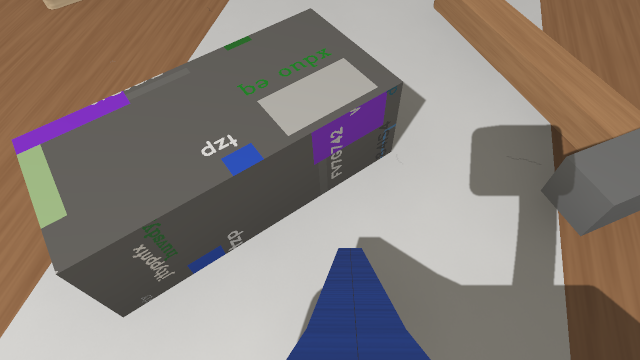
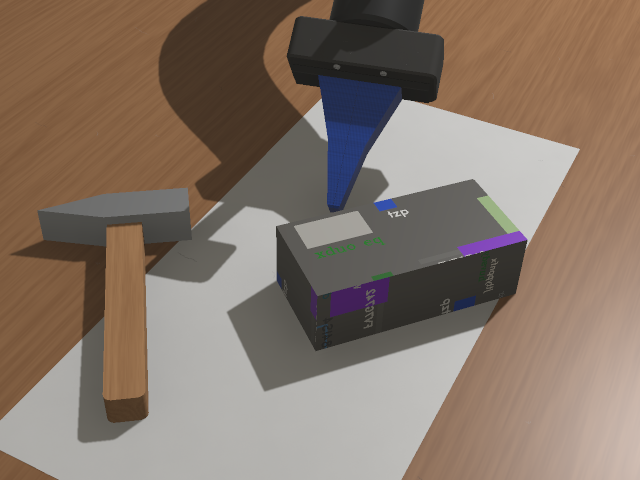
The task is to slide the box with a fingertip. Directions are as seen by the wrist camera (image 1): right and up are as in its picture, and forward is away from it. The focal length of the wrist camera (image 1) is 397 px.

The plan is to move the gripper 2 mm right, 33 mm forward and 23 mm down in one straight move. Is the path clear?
No.

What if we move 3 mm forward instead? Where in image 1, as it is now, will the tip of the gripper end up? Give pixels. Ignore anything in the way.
(349, 262)
